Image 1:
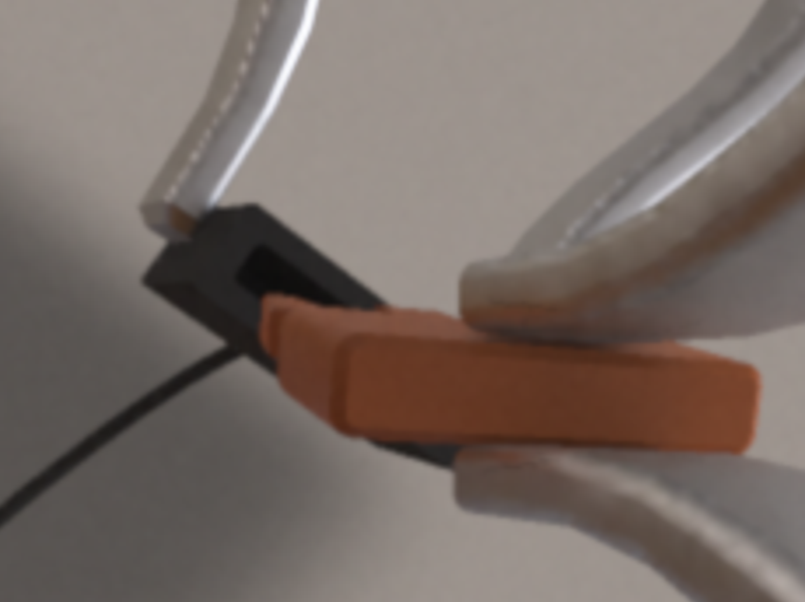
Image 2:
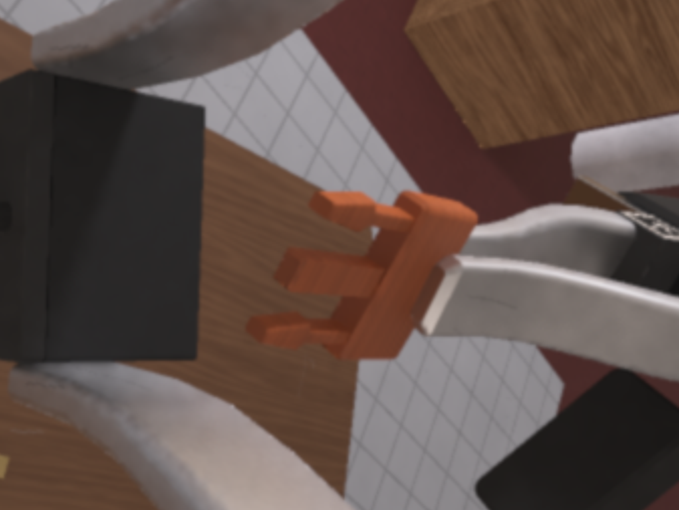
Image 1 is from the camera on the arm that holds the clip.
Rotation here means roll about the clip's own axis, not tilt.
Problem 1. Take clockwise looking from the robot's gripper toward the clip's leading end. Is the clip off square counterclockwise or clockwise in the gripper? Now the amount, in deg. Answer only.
Clockwise, 1°
